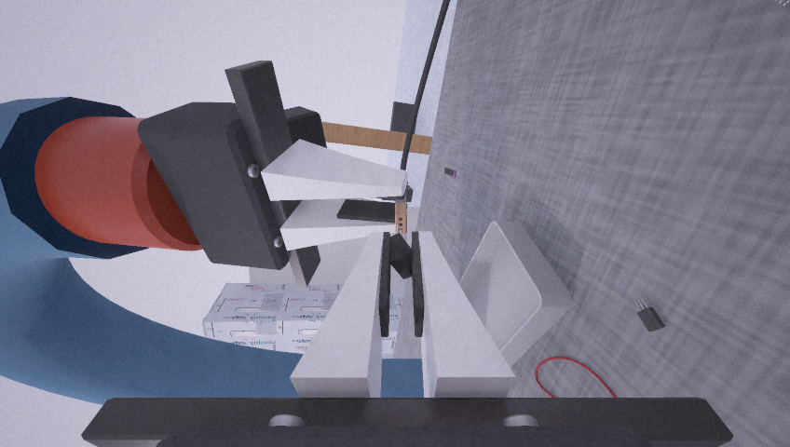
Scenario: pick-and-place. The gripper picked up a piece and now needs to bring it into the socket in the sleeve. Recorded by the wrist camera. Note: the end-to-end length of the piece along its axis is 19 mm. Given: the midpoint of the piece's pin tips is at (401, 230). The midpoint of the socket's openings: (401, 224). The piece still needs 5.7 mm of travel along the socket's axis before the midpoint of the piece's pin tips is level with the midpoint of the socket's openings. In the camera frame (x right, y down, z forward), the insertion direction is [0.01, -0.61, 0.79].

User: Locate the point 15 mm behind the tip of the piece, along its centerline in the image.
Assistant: (401, 260)

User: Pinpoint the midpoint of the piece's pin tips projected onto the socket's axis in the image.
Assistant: (401, 234)

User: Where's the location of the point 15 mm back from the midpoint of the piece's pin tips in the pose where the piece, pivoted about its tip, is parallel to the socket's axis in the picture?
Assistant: (401, 260)

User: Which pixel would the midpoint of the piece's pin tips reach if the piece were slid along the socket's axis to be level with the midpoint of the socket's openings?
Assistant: (401, 221)

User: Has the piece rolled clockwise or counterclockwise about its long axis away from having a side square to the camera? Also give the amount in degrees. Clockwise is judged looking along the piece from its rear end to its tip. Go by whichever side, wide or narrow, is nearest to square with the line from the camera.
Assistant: counterclockwise, 30 degrees

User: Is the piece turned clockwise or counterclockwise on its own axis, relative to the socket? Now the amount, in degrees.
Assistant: counterclockwise, 30 degrees

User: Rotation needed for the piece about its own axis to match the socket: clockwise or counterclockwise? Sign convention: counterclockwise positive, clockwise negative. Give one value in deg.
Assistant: -30

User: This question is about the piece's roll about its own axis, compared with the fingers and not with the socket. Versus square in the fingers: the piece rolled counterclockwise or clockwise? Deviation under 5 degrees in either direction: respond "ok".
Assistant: counterclockwise

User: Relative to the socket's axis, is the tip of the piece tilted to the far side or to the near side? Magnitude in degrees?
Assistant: 0 degrees

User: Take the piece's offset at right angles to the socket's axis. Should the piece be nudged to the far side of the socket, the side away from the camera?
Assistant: Yes

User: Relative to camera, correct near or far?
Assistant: Far

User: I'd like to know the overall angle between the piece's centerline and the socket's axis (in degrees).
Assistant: 0 degrees
